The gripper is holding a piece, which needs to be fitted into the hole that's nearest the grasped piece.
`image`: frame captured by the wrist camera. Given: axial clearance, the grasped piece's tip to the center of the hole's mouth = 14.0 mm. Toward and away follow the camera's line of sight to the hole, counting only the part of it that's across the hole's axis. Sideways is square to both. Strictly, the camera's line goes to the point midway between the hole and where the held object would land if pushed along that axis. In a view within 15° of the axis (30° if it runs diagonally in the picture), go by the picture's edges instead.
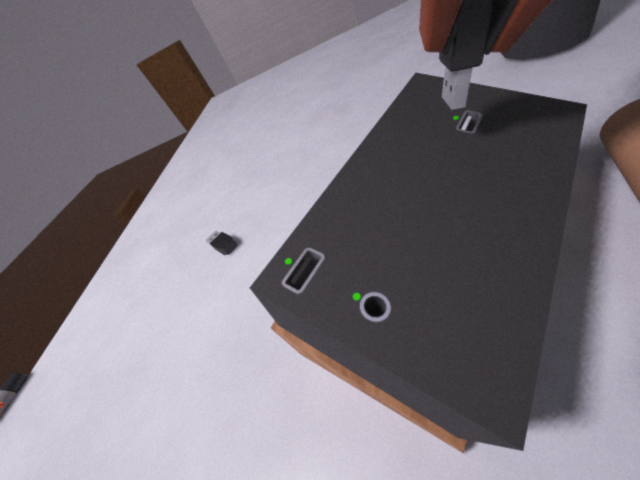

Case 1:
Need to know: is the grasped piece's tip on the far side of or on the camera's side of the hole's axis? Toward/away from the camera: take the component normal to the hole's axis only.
Camera's side

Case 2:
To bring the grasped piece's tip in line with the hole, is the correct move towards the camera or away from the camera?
Away

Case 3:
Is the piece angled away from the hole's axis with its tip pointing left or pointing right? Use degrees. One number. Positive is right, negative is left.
10.1

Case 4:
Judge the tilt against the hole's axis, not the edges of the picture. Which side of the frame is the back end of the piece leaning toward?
Left

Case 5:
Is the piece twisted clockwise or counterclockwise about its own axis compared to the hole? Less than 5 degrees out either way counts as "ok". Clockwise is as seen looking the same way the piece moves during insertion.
Counterclockwise

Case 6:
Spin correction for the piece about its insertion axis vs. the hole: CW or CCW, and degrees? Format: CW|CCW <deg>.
CW 31.1

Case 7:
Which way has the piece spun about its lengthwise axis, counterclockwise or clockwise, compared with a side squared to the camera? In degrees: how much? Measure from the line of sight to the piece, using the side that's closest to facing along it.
Counterclockwise, 19.4 degrees

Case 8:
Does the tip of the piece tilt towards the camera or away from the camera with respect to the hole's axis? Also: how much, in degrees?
Towards, 6.4 degrees

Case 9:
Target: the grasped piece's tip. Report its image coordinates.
[453, 102]

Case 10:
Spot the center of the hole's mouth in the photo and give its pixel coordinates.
[469, 121]

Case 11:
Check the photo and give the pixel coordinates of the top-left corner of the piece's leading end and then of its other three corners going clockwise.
[441, 97], [454, 94], [465, 107], [451, 110]

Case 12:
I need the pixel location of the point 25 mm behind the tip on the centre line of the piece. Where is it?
[466, 10]

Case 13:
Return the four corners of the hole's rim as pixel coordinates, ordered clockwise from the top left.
[467, 111], [480, 114], [471, 132], [458, 128]

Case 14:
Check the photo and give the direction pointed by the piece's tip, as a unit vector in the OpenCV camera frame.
[0.19, 0.67, 0.72]

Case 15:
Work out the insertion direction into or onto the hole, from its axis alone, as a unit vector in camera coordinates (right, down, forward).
[0.09, 0.54, 0.84]

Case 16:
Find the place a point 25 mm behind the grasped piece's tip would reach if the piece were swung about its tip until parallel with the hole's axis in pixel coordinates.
[482, 12]

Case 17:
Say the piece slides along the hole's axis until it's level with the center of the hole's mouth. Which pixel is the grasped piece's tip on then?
[441, 136]

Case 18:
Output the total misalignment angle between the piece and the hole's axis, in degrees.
11.9 degrees
